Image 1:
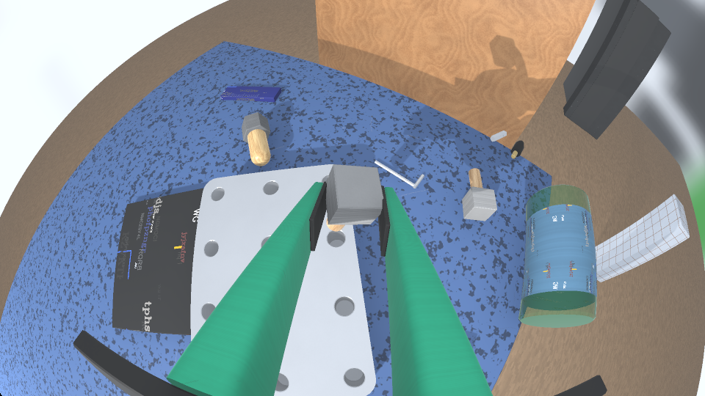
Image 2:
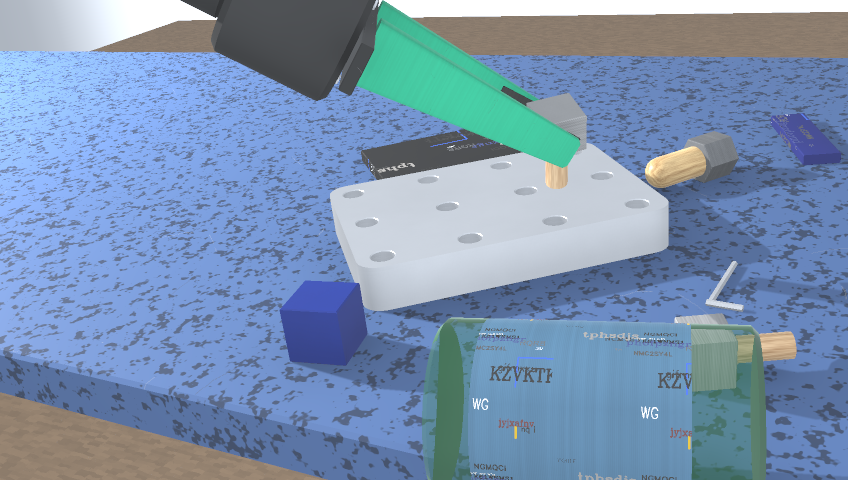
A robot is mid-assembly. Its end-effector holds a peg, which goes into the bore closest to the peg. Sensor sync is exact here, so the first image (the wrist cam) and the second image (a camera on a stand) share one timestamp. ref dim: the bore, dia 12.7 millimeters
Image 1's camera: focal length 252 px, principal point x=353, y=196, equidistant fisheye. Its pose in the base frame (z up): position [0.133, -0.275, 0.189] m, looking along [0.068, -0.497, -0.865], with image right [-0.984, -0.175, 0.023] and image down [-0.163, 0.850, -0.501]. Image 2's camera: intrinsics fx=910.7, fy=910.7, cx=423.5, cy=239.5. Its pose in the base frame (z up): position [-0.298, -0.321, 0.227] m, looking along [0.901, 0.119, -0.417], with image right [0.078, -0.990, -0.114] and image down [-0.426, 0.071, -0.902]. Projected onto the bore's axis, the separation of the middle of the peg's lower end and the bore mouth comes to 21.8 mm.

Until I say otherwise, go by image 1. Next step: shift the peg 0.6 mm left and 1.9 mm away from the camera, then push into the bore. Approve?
No. That move goes the wrong way. Swing the peg's rear end 16° left and 3° away from the camera, pivoting on its leading end. Move the peg 0.6 mm left and 1.9 mm towards the camera. Then guide it straight in.
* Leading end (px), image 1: x=335, y=222
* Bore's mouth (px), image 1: x=336, y=238
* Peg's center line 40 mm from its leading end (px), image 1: x=355, y=191
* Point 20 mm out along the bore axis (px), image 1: x=334, y=226
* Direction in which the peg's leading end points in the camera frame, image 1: [-0.31, 0.46, 0.83]
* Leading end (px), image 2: x=556, y=182
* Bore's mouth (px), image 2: x=555, y=220
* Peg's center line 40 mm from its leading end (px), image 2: x=556, y=118
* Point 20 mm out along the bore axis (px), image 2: x=552, y=185
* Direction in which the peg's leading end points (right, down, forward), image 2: [0.10, 0.75, 0.66]
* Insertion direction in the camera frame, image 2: [0.11, 0.90, 0.42]
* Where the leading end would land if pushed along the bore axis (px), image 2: x=558, y=220
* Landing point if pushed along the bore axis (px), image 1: x=336, y=235
